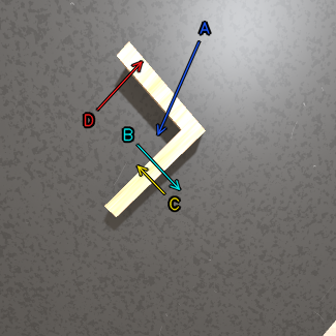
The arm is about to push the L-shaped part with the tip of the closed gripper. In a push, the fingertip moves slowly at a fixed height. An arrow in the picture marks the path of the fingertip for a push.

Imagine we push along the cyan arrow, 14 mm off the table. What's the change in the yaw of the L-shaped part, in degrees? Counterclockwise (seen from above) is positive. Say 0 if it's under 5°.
20
